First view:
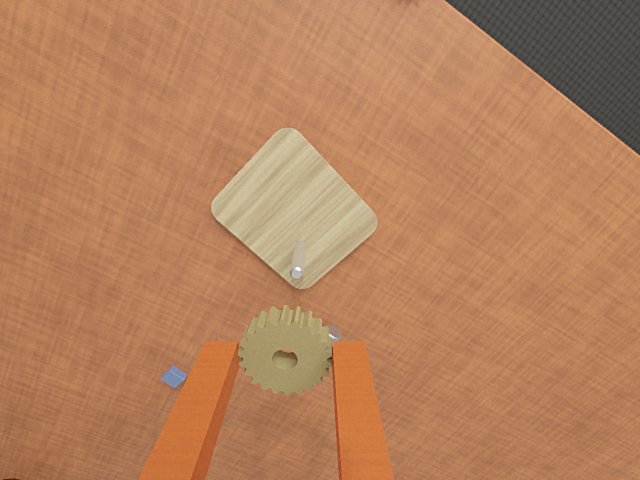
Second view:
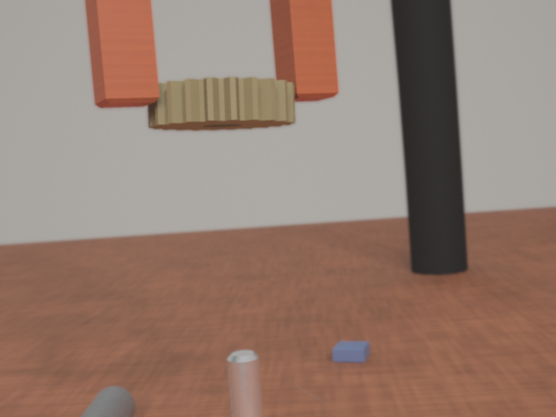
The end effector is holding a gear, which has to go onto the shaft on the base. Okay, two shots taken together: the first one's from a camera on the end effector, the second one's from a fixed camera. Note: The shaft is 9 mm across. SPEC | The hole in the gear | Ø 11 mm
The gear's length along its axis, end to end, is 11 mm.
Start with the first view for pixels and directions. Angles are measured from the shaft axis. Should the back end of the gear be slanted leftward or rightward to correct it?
It should be slanted rightward.

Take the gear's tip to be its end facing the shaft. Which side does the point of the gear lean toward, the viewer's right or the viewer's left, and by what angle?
The viewer's right, 2°

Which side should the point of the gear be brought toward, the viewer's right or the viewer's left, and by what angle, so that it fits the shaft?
The viewer's left, 2°

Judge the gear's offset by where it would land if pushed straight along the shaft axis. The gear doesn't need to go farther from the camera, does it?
No, it doesn't.
